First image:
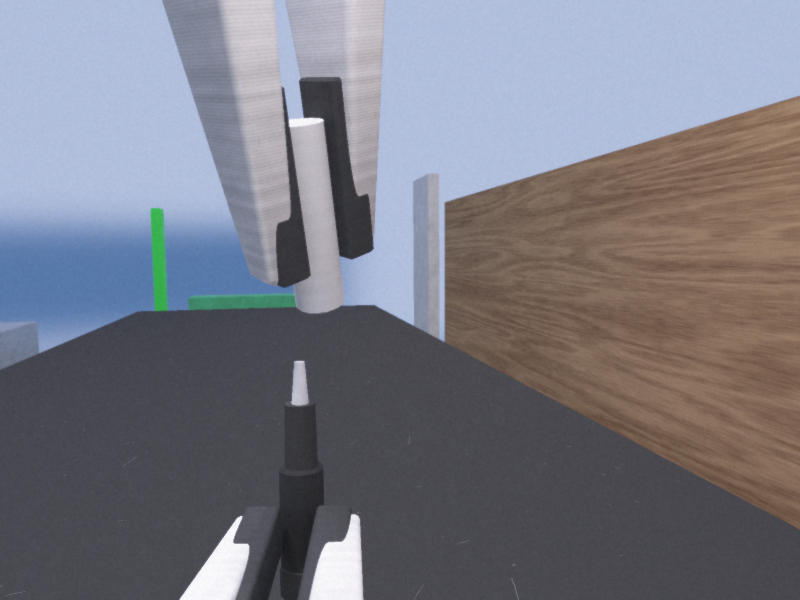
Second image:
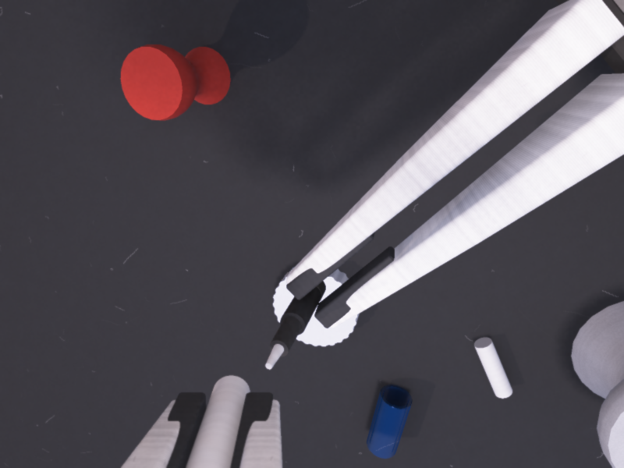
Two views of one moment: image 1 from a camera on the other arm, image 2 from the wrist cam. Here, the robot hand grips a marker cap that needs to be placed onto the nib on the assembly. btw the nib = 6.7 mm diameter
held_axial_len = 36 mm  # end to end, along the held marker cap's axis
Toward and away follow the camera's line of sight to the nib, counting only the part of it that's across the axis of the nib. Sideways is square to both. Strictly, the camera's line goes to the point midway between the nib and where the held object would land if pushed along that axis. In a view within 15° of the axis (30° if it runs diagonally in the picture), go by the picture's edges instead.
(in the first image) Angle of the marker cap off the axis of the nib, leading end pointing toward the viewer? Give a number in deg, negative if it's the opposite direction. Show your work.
If it were straight, the marker cap would be seen about 86° from end-on
It's seen about 65° from end-on
Its rear end leans 86 - 65 = 21° toward the viewer, so its leading end points away from the viewer
Answer: -21
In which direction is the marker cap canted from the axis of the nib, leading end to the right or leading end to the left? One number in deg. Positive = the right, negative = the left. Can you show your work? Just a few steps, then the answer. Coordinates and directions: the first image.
Leading end at (320, 303)
30 mm back along its center line: (300, 155)
If it were straight, that would be at (318, 154)
The difference has a component of 18.2 px to the left
At about 5.26 px/mm, that's 18.2 / 5.26 = 3.5 mm
Its rear end leans asin(3.5 / 30) = 7° that way, so its leading end points to the right
Answer: 7
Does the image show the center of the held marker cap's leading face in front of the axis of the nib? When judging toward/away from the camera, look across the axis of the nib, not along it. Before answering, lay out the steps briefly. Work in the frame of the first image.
The first image: leading end at (320, 303), nib at (299, 361)
The second image: leading end at (231, 391), nib at (268, 366)
Let g be the gap along the axis, d the offset away from the first image's camera, and s the offset to the right in the first image
s ≈ 4.4 mm
In the first image it looks 11.7 mm out along the axis: 0.99 g + 0.17 d = 11.7
In the second image it looks 10.6 mm out along the axis: 0.71 g + 0.69 d - 0.14 s = 10.6
Solving: g = 11.0 mm, d = 5.0 mm
Answer: no
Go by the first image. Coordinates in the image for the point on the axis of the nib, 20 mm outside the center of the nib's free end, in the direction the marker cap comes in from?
(297, 260)
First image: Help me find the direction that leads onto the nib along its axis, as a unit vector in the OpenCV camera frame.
[0.01, 1.00, 0.07]
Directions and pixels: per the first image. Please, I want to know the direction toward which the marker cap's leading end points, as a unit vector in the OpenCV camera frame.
[0.07, 0.90, 0.43]
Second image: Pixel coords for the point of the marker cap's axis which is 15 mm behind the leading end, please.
(222, 426)
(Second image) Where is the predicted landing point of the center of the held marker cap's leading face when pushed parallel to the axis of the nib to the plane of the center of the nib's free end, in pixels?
(248, 365)
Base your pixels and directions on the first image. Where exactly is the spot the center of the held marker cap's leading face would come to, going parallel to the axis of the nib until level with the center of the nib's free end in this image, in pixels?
(321, 357)
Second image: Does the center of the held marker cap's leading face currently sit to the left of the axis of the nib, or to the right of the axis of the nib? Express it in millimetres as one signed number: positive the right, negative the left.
-5.1
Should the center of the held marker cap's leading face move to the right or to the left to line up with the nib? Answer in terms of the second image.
right
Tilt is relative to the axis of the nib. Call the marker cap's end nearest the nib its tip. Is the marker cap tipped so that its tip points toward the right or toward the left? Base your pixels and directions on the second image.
Its tip points toward the left.
